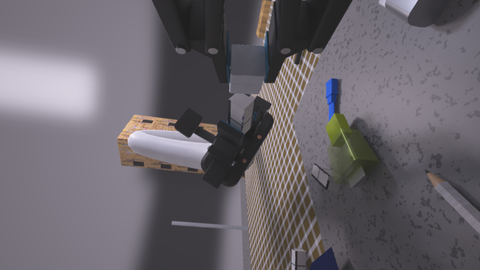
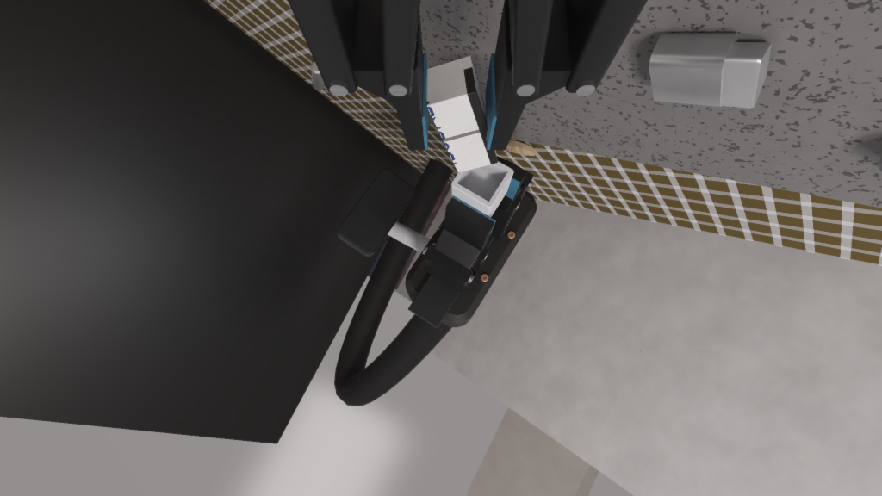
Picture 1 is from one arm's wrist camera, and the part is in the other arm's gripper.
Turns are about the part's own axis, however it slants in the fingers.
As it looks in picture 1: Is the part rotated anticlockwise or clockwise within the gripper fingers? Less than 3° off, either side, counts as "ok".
clockwise

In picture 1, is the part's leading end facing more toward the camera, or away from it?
toward
